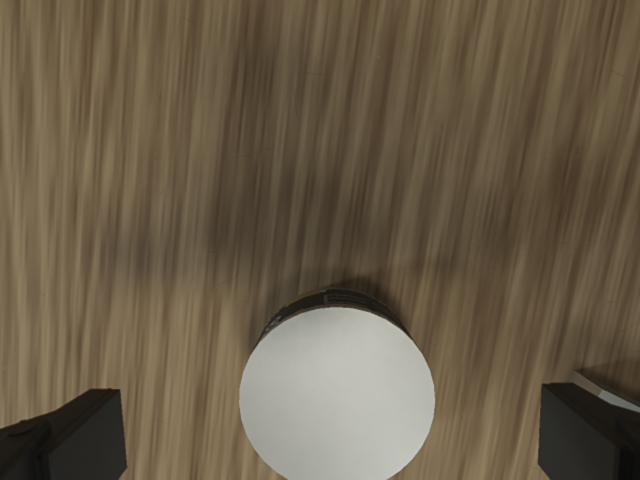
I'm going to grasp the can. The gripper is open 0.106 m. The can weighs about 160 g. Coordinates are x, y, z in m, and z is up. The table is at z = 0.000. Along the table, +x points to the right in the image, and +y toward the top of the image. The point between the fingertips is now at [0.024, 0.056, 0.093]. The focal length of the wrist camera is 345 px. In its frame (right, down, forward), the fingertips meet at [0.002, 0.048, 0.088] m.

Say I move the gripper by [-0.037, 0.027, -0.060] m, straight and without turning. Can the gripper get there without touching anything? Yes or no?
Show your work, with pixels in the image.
Path of the gripper's tip: [329, 425] to [239, 274]
Height above the table: 0.093 m to 0.034 m
Nothing is in the way.
Answer: Yes
